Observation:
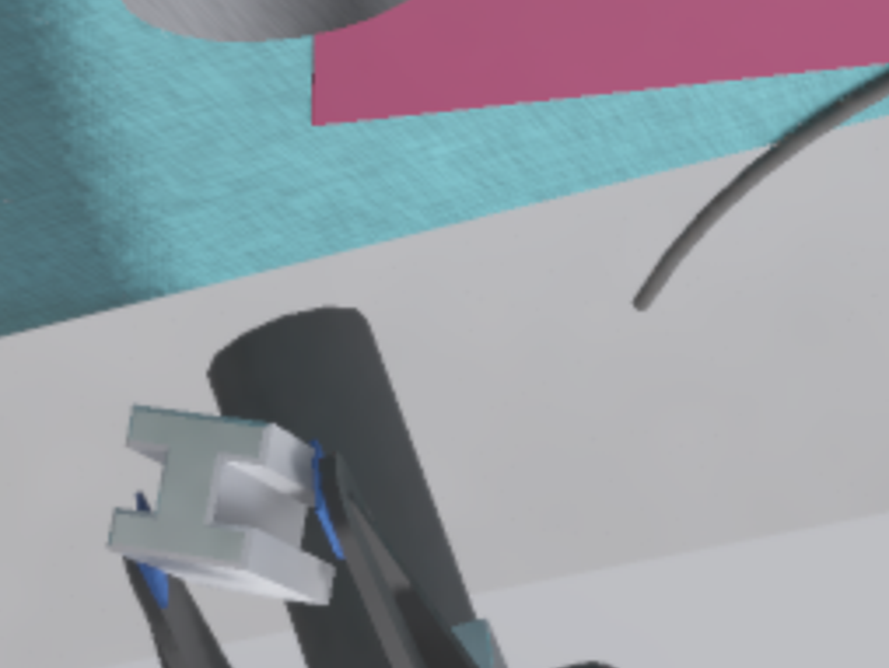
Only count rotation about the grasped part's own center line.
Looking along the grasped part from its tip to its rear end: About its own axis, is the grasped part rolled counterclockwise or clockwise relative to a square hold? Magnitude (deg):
Clockwise, 24°
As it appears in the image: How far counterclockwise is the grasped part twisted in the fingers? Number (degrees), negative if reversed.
-24
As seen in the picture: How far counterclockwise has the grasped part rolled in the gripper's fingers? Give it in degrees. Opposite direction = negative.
-24
